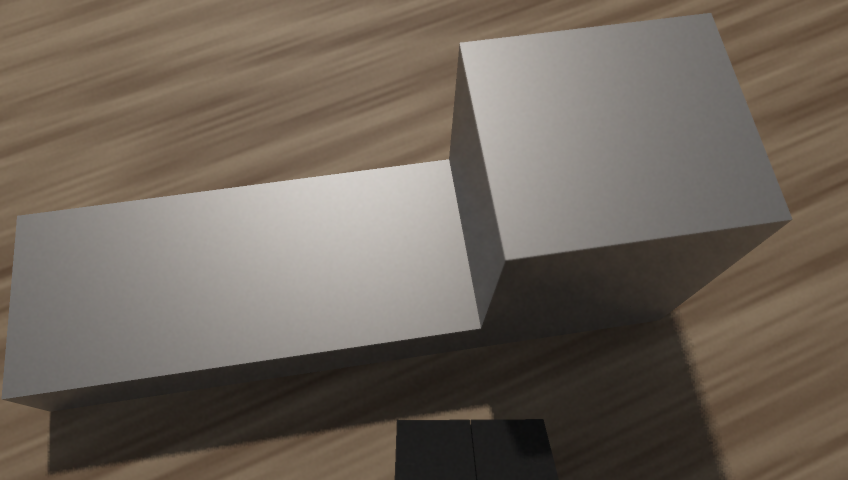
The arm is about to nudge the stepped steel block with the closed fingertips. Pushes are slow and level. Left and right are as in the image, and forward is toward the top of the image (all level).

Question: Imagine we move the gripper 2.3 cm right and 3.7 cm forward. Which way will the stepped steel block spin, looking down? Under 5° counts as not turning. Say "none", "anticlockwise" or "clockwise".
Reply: anticlockwise

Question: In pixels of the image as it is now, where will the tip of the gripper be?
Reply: [572, 263]
